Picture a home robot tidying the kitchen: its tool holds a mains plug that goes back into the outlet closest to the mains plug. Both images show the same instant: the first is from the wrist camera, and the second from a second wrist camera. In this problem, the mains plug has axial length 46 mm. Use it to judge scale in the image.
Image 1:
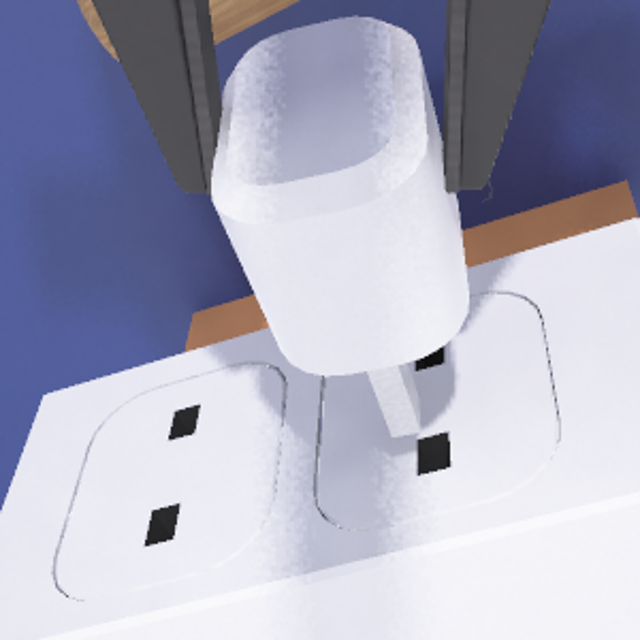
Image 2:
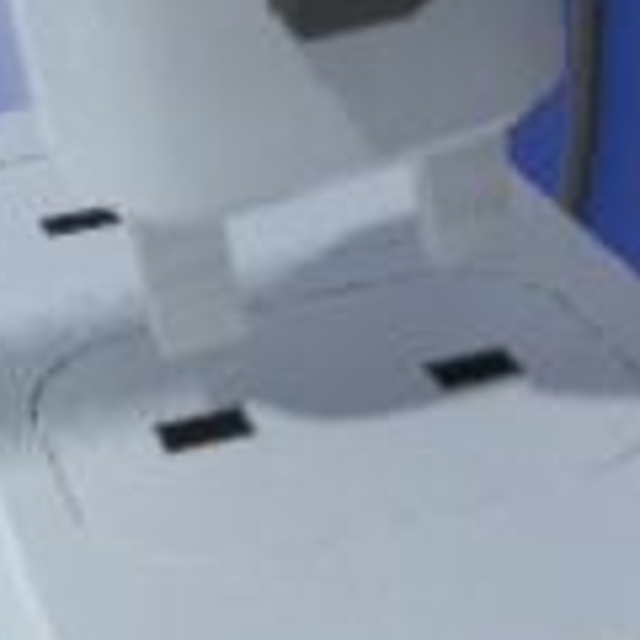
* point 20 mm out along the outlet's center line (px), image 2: x=327, y=158
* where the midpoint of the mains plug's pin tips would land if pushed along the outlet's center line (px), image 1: x=421, y=399
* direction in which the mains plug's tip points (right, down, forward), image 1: [0.23, 0.67, 0.70]
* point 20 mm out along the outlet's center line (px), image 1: x=383, y=297

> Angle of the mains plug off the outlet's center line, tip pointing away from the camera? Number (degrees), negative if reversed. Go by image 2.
9

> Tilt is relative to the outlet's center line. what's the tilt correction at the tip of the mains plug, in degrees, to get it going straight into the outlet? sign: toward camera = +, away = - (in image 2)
+9°
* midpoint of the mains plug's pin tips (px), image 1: x=403, y=360

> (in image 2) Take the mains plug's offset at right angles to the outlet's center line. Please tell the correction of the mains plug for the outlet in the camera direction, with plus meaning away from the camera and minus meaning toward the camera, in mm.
-1.6 mm

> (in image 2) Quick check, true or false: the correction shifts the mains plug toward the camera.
True
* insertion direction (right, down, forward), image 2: [0.05, 0.92, 0.39]
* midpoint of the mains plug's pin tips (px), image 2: x=337, y=295

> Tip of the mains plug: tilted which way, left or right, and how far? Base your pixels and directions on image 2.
5° to the right

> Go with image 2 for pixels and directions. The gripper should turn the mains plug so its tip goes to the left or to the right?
So the tip goes to the left.
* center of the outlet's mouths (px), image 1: x=431, y=400
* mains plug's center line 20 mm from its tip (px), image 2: x=299, y=66
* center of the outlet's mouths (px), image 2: x=342, y=398
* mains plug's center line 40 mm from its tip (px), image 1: x=326, y=137
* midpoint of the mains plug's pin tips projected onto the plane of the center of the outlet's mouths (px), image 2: x=343, y=388

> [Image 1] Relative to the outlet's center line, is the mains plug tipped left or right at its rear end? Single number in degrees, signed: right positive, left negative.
5

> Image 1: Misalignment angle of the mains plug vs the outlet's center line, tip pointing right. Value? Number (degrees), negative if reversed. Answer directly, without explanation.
-5
